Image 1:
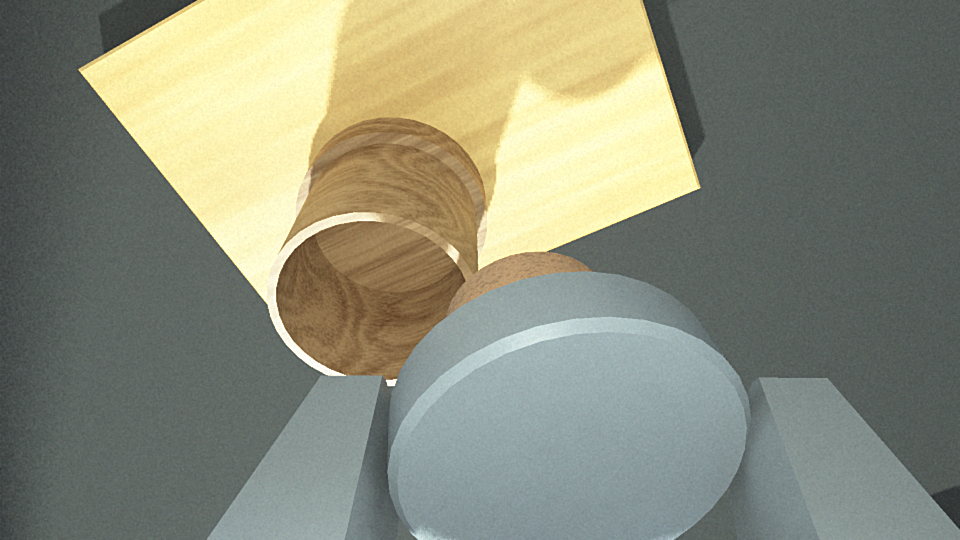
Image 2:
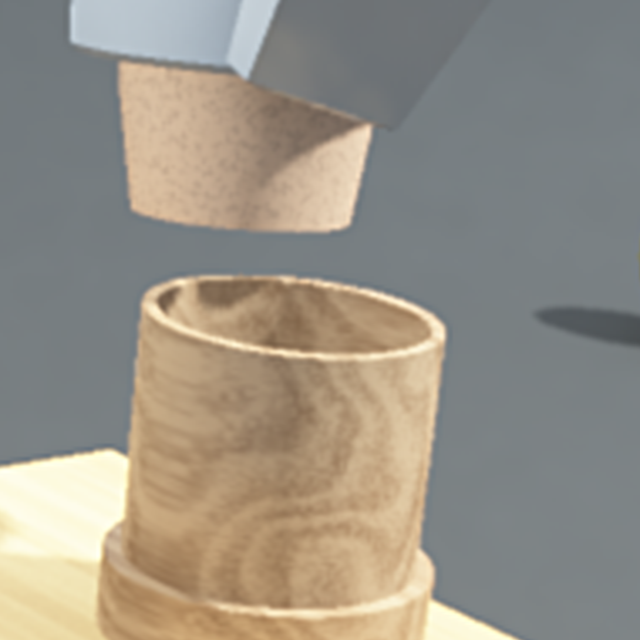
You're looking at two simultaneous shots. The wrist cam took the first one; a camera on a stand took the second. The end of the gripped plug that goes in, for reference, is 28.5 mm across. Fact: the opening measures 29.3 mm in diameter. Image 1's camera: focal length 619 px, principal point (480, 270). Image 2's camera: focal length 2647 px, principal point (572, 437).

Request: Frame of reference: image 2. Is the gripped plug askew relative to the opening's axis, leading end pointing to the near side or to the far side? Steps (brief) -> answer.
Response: Leading end at (240, 214)
10 mm back along its center line: (246, 125)
If it were straight, that would be at (249, 127)
The difference has a component of 1.5 px to the far side
At about 1.69 px/mm, that's 1.5 / 1.69 = 0.9 mm
Its rear end leans asin(0.9 / 10) = 5° that way, so its leading end points to the near side
So: near side
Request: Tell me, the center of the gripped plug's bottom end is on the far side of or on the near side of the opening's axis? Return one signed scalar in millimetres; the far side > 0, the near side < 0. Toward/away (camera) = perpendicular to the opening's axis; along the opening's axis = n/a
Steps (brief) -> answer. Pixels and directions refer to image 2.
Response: Image 2: leading end at (240, 214), opening at (295, 315)
Image 1: leading end at (528, 324), opening at (374, 307)
Let g be the gap along the axis, d the offset away from image 2's camera, and s the offset to the right in image 2
s ≈ -7.0 mm
In image 2 it looks 10.6 mm out along the axis: 0.97 g + 0.25 d = 10.6
In image 1 it looks 22.1 mm across the axis (right is positive): 1.0 d - 0.04 s = 22.1
Solving: g = 5.3 mm, d = 21.8 mm
So: 21.8
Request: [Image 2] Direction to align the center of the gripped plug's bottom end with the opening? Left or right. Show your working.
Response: Leading end at (240, 214), opening at (295, 315)
Gap along the axis ≈ 5.2 mm
Pushed straight in, it lands at (236, 259)
Its miss has a component of 64.2 px left
Scale that way ≈ 9.2 px/mm
Offset = 64.2 / 9.2 = 7.0 mm
So: right
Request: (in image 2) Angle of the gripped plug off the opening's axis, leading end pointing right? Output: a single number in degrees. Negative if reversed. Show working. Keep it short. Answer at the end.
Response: Leading end at (240, 214)
10 mm back along its center line: (246, 125)
If it were straight, that would be at (249, 127)
The difference has a component of 3.2 px left
At about 9.03 px/mm, that's 3.2 / 9.03 = 0.4 mm
Its rear end leans asin(0.4 / 10) = 2° that way, so its leading end points right
So: 2
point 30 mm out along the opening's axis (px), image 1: (340, 463)
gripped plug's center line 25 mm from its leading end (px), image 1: (570, 458)
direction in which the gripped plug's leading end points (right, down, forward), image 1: [-0.12, -0.51, 0.85]
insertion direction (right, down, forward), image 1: [-0.02, -0.52, 0.85]
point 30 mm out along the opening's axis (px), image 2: (325, 33)
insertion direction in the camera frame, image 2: [-0.13, 0.95, 0.29]
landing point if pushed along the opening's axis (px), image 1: (525, 304)
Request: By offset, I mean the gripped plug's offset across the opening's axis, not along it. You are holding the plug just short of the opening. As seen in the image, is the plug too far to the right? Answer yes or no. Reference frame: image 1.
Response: Yes
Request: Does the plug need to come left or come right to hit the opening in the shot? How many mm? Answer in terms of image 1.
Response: Left, 22.9 mm
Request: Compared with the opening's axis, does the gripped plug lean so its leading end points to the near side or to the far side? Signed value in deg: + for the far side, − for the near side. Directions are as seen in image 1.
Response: 1
